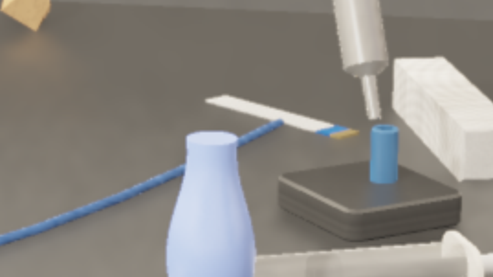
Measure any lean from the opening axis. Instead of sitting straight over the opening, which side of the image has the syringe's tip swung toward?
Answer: Right

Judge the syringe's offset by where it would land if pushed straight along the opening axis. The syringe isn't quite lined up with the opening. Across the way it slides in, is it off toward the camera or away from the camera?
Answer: away

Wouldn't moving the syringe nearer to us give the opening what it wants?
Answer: Yes

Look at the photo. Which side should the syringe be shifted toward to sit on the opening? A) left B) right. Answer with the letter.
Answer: B

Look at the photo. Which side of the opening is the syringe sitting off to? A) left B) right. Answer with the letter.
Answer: A

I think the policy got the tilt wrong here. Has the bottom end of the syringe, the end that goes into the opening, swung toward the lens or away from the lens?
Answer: toward
